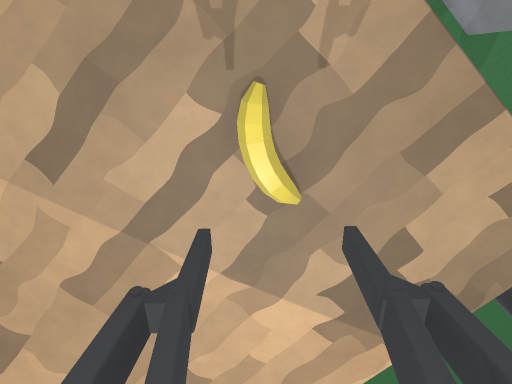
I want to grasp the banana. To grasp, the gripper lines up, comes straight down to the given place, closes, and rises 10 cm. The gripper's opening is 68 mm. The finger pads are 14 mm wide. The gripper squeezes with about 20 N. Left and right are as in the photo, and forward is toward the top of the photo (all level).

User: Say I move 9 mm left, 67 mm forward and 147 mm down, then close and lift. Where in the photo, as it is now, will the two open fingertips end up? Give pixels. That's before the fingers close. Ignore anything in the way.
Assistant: [218, 82] and [297, 80]

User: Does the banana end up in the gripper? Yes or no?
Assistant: No
